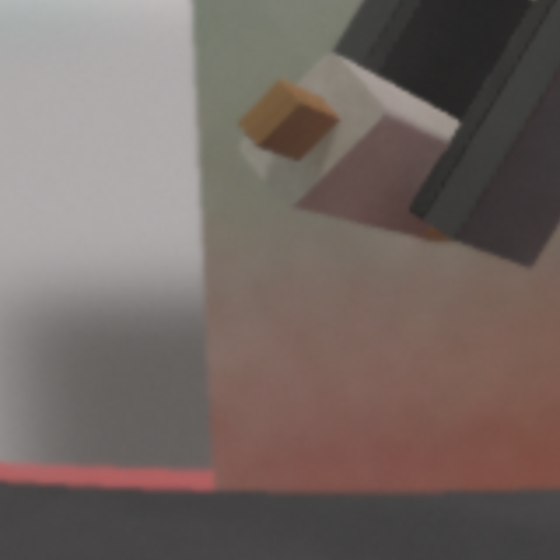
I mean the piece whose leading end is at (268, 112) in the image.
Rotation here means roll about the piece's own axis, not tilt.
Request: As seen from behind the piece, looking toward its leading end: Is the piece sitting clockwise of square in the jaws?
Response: No
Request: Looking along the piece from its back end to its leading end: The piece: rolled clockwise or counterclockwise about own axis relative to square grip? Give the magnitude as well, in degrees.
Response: Counterclockwise, 15°
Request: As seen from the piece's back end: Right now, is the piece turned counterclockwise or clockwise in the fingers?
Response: Counterclockwise
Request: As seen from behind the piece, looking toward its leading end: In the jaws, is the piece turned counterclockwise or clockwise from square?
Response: Counterclockwise
